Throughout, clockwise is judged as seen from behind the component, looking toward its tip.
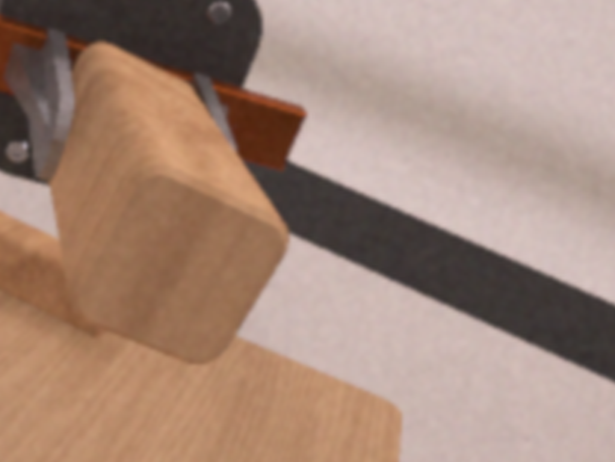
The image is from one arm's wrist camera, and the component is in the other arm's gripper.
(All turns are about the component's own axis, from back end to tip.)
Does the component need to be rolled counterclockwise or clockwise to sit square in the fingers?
Clockwise
